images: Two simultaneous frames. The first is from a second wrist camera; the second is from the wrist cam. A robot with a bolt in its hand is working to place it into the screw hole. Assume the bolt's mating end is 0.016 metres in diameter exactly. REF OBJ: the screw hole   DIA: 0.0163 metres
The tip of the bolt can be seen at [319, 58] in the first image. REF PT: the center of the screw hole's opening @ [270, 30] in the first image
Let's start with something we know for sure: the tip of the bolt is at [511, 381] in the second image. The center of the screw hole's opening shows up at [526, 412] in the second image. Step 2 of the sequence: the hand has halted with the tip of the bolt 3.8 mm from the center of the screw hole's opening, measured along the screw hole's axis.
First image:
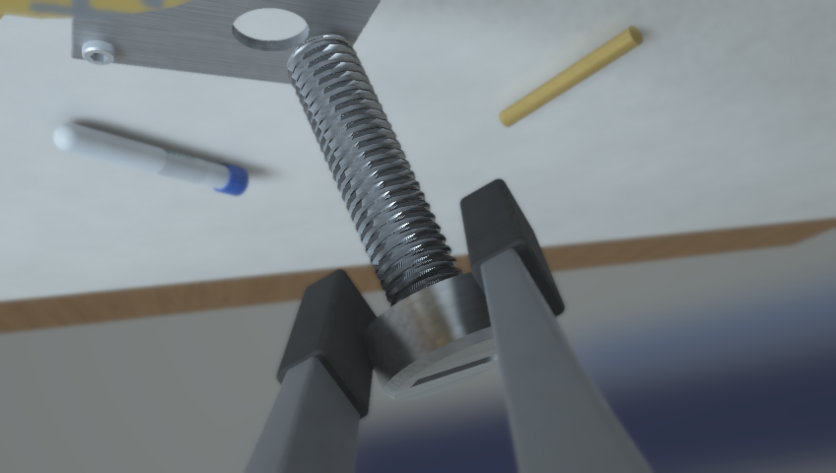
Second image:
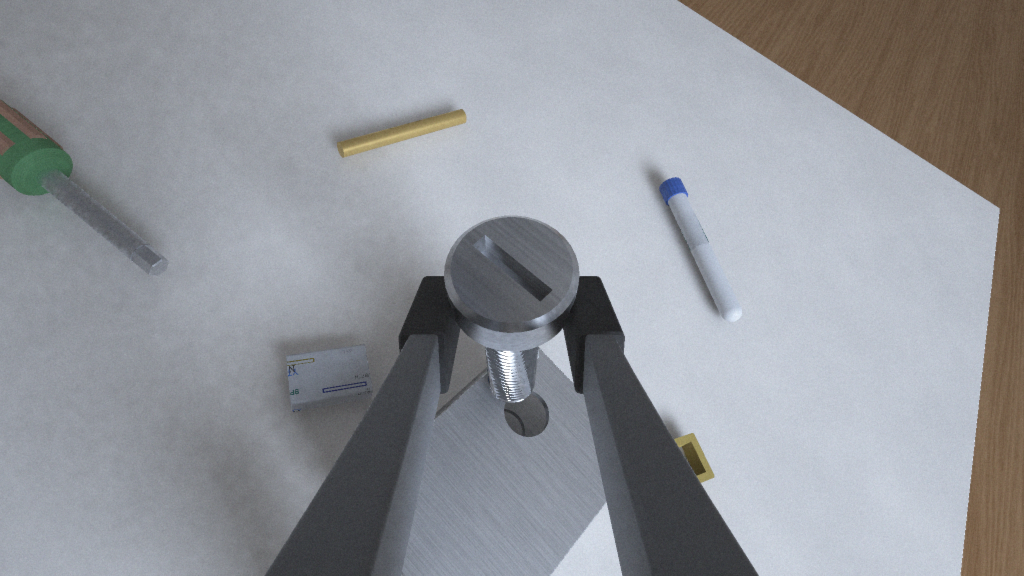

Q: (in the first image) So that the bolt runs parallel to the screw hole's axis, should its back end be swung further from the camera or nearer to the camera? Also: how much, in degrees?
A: further, 8°
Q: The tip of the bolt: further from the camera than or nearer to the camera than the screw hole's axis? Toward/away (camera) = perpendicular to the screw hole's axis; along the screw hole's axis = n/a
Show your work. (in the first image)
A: The first image: leading end at [319, 58], screw hole at [270, 30]
The second image: leading end at [511, 381], screw hole at [526, 412]
Let g be the gap along the axis, d the offset away from the first image's camera, and s the offset to the right in the first image
s ≈ 10.1 mm
In the first image it looks 5.9 mm out along the axis: 0.83 g + 0.55 d - 0.02 s = 5.9
In the second image it looks 2.3 mm out along the axis: 0.43 g + 0.83 d - 0.36 s = 2.3
Solving: g = 4.0 mm, d = 5.1 mm
=> further
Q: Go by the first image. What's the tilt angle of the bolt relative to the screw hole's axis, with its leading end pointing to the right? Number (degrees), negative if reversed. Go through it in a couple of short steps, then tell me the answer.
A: Leading end at [319, 58]
50 mm back along its center line: [407, 248]
If it were straight, that would be at [335, 274]
The difference has a component of 71.2 px to the right
At about 5.01 px/mm, that's 71.2 / 5.01 = 14.2 mm
Its back end leans asin(14.2 / 50) = 16° that way, so its leading end points to the left
=> -16
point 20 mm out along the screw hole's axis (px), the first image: [275, 114]
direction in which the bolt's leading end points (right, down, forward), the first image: [-0.40, -0.84, 0.37]
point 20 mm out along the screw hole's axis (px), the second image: [548, 395]
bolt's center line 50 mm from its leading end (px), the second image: [511, 317]
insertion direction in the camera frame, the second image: [-0.32, 0.46, 0.83]
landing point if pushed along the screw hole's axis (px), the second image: [508, 384]
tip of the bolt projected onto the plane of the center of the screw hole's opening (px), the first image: [318, 43]
